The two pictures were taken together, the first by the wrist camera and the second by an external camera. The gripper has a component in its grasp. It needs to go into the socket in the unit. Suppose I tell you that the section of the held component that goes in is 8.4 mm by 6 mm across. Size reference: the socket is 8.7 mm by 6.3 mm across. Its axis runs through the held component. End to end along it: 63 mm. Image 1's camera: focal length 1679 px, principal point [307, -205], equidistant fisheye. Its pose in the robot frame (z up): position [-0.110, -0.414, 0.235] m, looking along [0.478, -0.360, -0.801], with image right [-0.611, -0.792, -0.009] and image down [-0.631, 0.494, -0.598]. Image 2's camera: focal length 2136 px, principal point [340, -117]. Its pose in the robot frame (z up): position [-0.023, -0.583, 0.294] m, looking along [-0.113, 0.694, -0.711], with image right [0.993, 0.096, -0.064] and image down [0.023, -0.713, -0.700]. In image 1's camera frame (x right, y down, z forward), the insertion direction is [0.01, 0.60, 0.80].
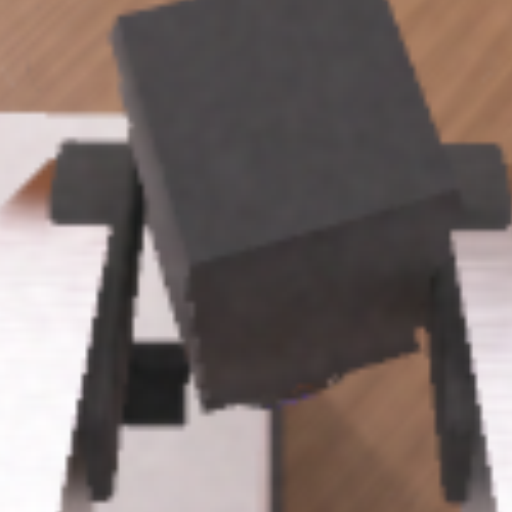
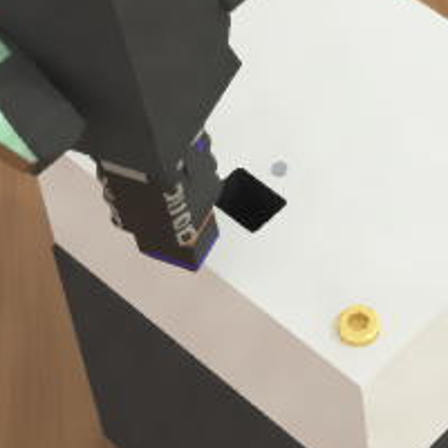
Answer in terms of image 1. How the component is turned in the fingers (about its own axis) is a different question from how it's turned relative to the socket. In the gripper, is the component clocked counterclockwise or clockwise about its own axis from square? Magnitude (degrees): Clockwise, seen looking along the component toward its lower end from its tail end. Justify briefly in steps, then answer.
Across its lower end, its midline runs from [250, 372] to [303, 357]
Square in the fingers, that would run from [249, 364] to [304, 364]
So it's rolled about 17° counterclockwise
Final answer: Counterclockwise, 17°

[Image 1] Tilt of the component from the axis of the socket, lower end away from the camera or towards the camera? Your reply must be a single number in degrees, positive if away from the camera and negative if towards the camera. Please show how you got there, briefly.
If it were straight, the component would be seen about 17° from end-on
It's seen about 14° from end-on
Its tail end leans 17 - 14 = 3° towards the camera, so its lower end points away from the camera
Final answer: 3

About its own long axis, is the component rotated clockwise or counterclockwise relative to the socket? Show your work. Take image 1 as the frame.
Across its lower end, its midline runs from [250, 372] to [303, 357]
Matched to the socket, that would run from [249, 364] to [304, 364]
So it's rolled about 17° counterclockwise
Final answer: Counterclockwise

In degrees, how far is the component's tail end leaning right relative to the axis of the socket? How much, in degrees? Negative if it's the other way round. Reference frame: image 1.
1
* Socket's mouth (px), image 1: [154, 384]
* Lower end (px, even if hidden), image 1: [276, 364]
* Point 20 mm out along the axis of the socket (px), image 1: [133, 316]
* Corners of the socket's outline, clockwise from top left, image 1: [123, 340], [189, 341], [186, 428], [119, 426]
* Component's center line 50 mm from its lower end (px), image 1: [281, 178]
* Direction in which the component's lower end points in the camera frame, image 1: [-0.02, 0.55, 0.83]
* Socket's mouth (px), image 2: [246, 199]
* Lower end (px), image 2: [181, 247]
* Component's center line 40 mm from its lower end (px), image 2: [113, 26]
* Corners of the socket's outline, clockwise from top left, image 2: [203, 196], [239, 165], [289, 202], [253, 234]
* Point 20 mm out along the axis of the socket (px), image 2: [229, 97]
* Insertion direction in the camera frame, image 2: [0.06, 0.70, 0.71]
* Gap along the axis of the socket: 3.4 mm
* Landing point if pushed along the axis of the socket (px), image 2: [184, 264]
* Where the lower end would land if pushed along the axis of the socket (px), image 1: [277, 375]

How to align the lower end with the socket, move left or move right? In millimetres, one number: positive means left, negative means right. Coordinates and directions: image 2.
-8.8

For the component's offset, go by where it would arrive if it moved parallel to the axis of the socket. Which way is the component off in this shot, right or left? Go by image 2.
It's off to the left.
